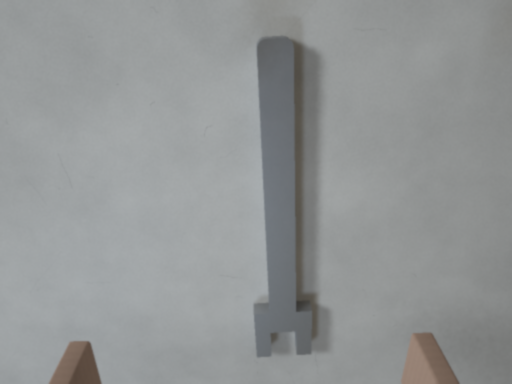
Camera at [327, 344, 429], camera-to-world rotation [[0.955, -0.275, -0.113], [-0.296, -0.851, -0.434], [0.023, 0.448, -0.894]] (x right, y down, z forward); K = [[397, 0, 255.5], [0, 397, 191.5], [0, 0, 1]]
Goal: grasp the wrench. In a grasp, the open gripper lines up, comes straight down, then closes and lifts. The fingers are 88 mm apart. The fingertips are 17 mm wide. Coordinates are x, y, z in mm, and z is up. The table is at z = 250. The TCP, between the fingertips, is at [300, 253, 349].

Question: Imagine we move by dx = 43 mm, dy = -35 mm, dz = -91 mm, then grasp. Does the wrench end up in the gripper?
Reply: No.
